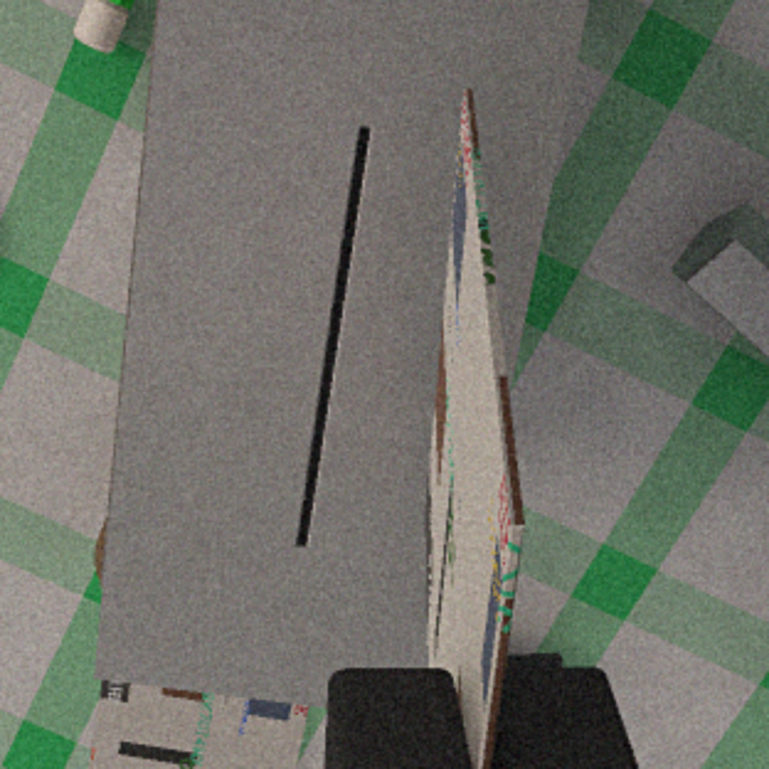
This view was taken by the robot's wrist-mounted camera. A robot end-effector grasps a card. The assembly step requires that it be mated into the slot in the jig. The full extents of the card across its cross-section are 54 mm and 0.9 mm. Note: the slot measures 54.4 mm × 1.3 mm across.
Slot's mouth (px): (331, 348)
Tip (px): (446, 318)
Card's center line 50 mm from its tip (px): (459, 556)
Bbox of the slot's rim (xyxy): [297, 135, 369, 540]
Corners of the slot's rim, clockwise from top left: (358, 135), (369, 136), (307, 540), (297, 539)
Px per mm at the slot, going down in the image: 7.7
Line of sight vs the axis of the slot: 13°
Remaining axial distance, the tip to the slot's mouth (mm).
Hard to tell when looking along the axis: roughly 1 to 21 mm. A look from the side would settle it.
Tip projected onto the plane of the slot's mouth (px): (437, 299)
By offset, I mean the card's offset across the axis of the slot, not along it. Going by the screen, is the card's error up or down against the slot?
The error is up on the screen.
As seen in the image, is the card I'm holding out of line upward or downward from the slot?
upward
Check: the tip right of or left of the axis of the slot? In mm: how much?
Right, 13.0 mm
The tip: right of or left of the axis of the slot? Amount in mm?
Right, 13.0 mm
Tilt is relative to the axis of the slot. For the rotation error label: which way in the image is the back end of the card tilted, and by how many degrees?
Left, 4°
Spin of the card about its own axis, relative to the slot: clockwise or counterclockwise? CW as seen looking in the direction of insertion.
Counterclockwise
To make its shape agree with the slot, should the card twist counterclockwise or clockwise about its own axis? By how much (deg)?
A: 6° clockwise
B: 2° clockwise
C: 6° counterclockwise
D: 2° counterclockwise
A
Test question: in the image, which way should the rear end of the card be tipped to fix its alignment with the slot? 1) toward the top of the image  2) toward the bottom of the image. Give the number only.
1
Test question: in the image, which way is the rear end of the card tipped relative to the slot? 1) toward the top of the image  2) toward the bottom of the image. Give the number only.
2
